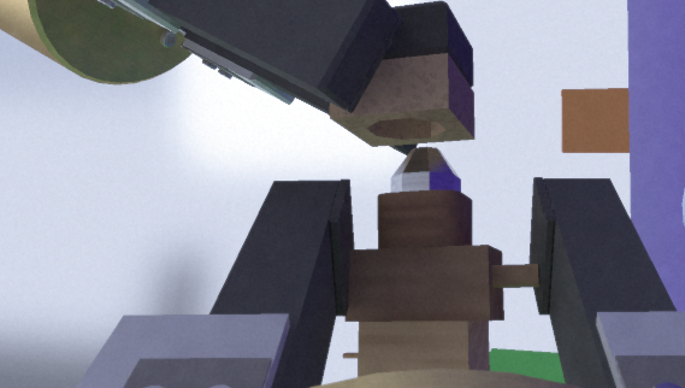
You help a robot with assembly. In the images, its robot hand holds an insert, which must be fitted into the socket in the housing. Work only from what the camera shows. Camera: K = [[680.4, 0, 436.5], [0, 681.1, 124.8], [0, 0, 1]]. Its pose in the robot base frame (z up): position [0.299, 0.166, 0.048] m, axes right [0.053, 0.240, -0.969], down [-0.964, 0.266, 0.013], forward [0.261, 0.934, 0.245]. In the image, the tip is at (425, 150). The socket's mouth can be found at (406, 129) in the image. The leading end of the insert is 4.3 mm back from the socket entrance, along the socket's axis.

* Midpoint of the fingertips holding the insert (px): (441, 223)
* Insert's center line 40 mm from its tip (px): (426, 343)
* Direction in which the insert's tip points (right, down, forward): [-0.01, -0.96, 0.27]
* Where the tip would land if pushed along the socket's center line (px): (425, 130)
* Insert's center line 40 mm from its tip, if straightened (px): (426, 343)
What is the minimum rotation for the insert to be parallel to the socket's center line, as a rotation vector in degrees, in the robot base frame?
[0, 0, 0]
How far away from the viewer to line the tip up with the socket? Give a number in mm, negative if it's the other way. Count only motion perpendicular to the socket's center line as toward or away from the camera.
-1
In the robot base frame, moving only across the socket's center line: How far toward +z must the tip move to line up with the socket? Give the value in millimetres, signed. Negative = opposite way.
4
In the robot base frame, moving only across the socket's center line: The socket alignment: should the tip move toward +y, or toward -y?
-y
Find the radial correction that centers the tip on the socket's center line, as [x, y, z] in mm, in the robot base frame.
[-0.2, -2.2, 3.8]
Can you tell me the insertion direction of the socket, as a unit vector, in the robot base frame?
[1.00, 0.00, 0.06]
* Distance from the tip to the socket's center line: 4 mm
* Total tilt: 0°
